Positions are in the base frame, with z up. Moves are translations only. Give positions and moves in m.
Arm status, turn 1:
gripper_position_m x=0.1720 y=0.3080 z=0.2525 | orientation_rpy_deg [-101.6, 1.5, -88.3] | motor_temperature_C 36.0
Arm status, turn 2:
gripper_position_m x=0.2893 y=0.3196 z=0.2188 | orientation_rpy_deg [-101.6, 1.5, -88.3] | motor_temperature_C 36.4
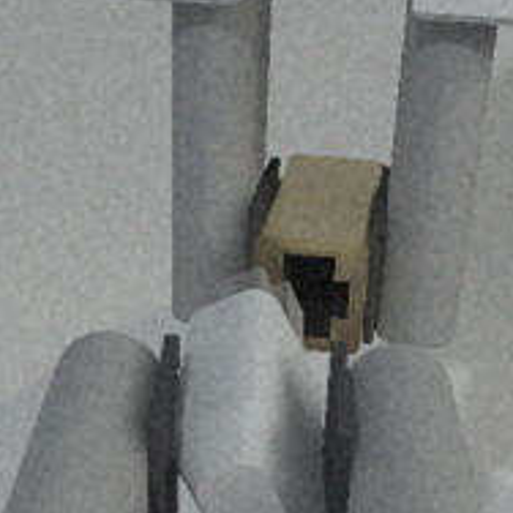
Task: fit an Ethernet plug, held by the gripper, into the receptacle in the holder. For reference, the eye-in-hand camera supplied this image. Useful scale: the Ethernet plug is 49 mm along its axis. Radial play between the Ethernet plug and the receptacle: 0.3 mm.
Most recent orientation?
[-101.6, 1.5, -88.3]
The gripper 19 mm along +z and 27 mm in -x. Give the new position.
x=0.2623 y=0.3196 z=0.2378
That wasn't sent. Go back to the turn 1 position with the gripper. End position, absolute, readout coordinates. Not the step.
x=0.1720 y=0.3080 z=0.2525
